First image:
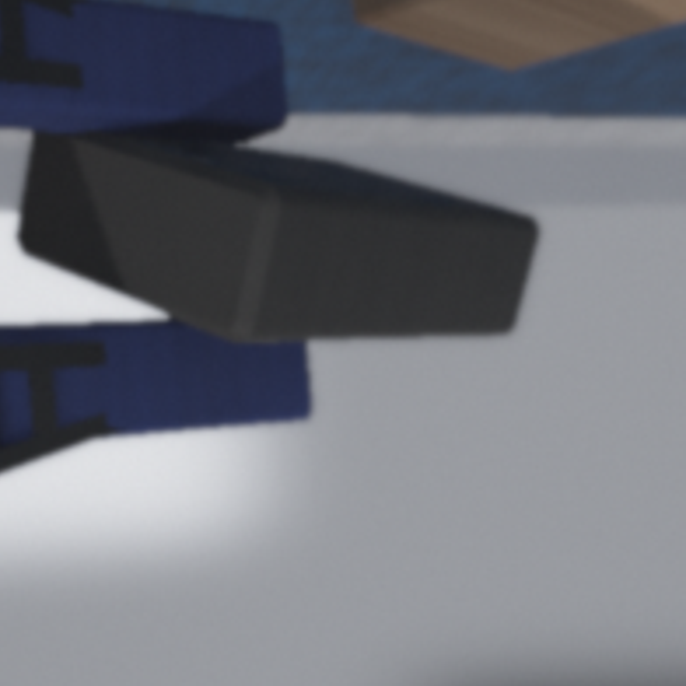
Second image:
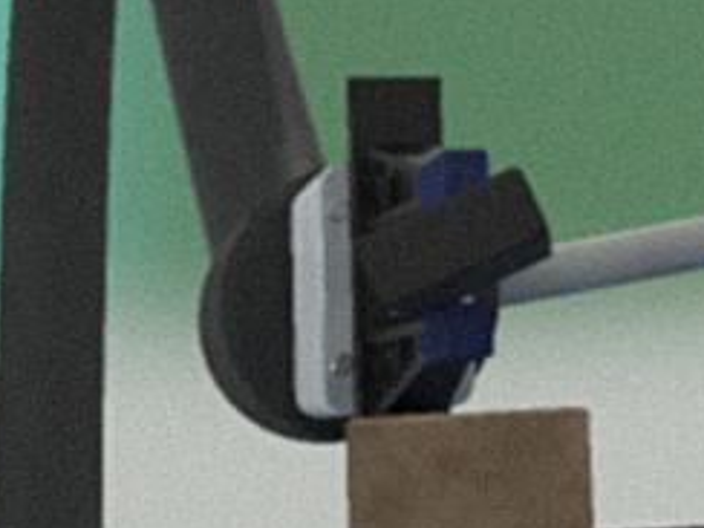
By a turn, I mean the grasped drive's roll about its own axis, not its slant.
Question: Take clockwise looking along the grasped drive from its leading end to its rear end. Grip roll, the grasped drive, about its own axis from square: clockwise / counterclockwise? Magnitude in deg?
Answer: 22° counterclockwise
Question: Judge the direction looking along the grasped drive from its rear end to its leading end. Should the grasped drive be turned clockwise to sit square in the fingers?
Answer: no
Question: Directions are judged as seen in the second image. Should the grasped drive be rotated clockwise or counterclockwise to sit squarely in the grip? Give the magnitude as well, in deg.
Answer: 22° clockwise
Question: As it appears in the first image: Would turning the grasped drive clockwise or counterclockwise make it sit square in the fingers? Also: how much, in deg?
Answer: 22° counterclockwise
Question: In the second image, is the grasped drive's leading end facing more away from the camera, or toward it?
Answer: toward
